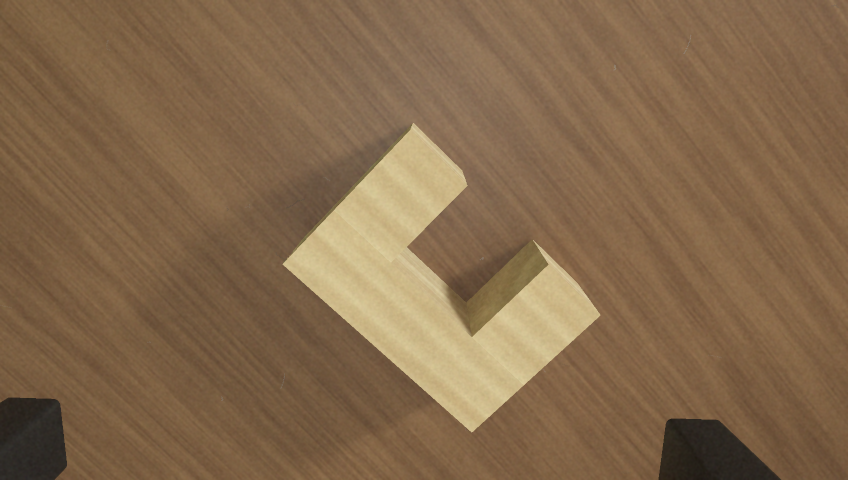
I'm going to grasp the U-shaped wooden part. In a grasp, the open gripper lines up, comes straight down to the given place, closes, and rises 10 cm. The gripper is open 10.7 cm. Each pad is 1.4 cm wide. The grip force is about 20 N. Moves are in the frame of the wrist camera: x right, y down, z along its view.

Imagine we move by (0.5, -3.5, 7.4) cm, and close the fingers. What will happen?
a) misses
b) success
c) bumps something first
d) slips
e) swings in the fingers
b

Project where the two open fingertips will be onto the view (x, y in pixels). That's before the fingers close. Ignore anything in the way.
(221, 238) and (587, 249)

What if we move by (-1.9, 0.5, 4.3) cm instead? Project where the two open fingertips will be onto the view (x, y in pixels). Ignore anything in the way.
(84, 401) and (520, 415)

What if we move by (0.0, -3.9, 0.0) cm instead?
(63, 217) and (661, 236)

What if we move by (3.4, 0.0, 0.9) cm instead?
(264, 420) and (818, 438)
